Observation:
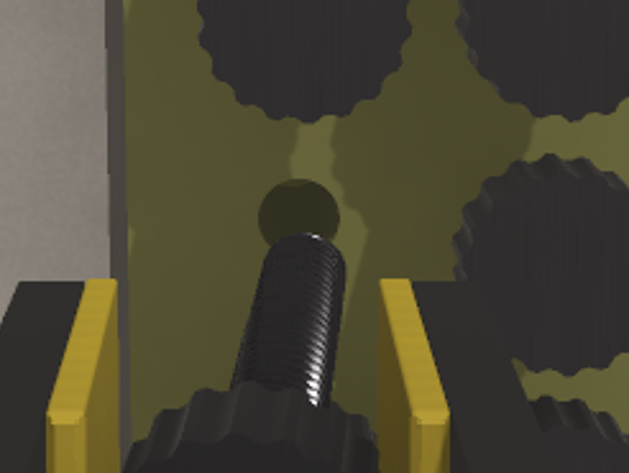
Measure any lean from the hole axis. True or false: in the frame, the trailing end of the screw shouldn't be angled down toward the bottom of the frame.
True

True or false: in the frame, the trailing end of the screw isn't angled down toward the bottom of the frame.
False

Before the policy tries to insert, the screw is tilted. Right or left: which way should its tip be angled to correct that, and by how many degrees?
Left, 6 degrees
